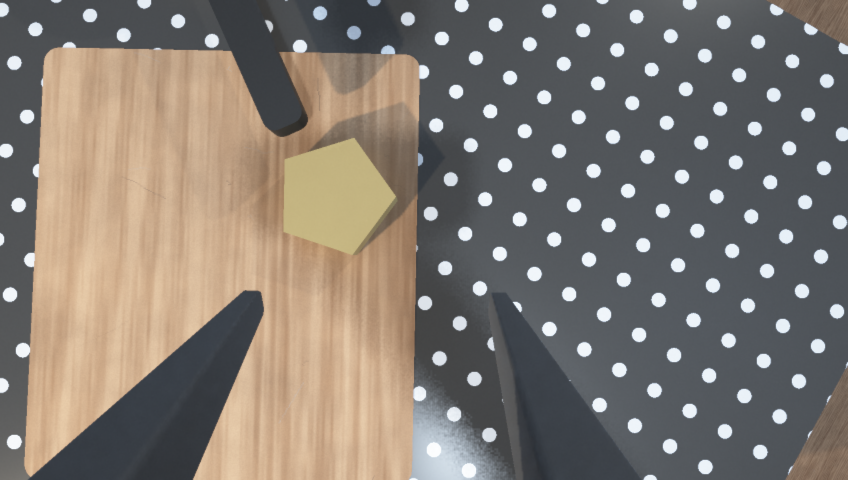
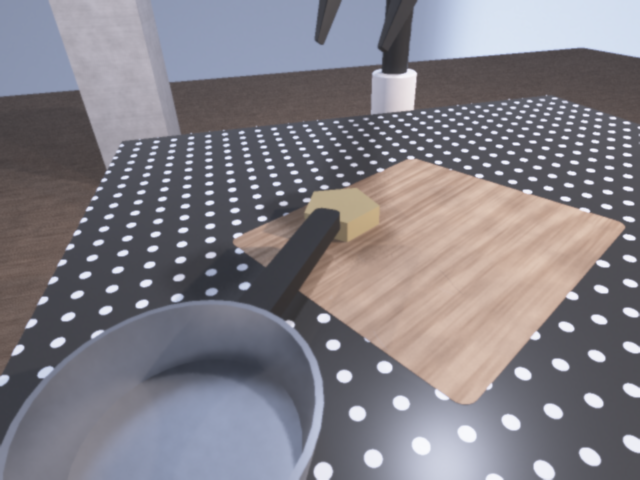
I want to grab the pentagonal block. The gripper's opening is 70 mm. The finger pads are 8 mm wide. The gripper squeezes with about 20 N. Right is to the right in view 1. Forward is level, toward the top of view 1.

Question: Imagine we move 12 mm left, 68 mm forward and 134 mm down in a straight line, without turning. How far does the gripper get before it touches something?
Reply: About 134 mm
